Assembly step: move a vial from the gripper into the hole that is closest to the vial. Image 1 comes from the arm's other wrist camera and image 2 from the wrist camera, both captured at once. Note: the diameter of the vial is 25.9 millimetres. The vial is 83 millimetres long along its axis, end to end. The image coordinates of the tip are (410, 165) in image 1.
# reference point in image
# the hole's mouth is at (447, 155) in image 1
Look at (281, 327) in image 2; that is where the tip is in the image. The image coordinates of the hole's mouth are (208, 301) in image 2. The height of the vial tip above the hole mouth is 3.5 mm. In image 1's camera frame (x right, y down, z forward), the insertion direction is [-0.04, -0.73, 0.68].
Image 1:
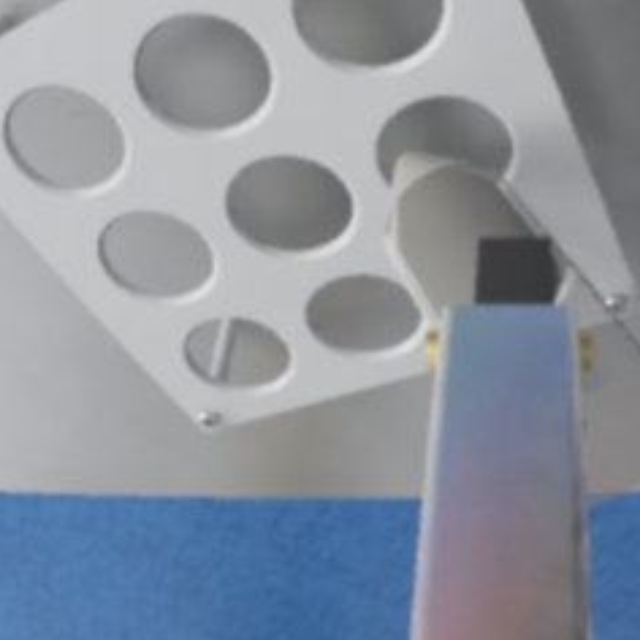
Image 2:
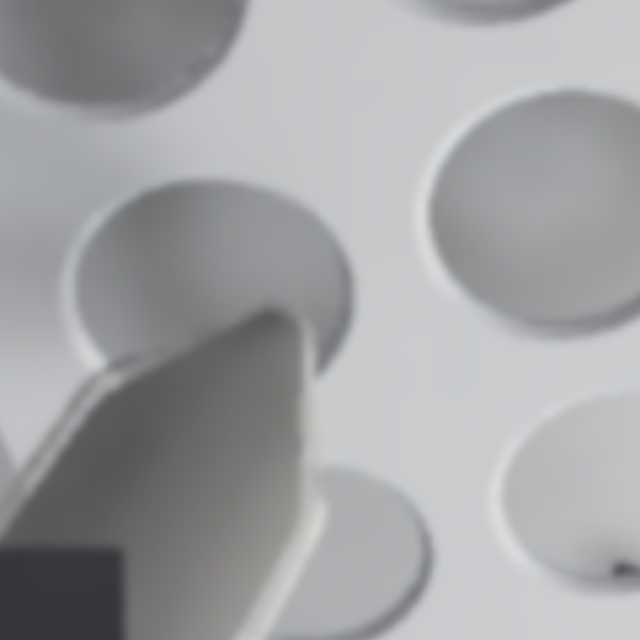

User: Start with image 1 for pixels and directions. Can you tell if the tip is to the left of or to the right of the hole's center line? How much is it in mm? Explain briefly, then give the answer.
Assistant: Tip at (410, 165), hole at (447, 155)
Gap along the axis ≈ 3.5 mm
Pushed straight in, it lands at (411, 155)
Its miss has a component of 35.6 px to the left
Scale that way ≈ 4.83 px/mm
Offset = 35.6 / 4.83 = 7.4 mm
So: 7.4 mm left
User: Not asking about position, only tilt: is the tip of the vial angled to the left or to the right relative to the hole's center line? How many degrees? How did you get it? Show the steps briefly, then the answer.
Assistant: Tip at (410, 165)
50 mm back along its center line: (510, 308)
If it were straight, that would be at (398, 346)
The difference has a component of 110.3 px to the right
At about 6.08 px/mm, that's 110.3 / 6.08 = 18.1 mm
Its tail end leans asin(18.1 / 50) = 21° that way, so its tip points to the left
So: 21 degrees left
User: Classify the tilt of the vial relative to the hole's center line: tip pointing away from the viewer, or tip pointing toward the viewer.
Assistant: Away
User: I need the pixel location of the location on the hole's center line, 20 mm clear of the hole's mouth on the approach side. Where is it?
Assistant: (445, 216)
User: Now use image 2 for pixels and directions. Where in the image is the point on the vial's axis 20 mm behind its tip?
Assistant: (206, 448)
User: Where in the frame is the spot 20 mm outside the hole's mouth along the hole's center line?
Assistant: (208, 418)
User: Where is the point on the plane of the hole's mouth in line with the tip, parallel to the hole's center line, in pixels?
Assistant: (280, 308)
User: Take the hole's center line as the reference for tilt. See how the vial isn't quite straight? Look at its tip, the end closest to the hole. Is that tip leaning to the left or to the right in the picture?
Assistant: Right
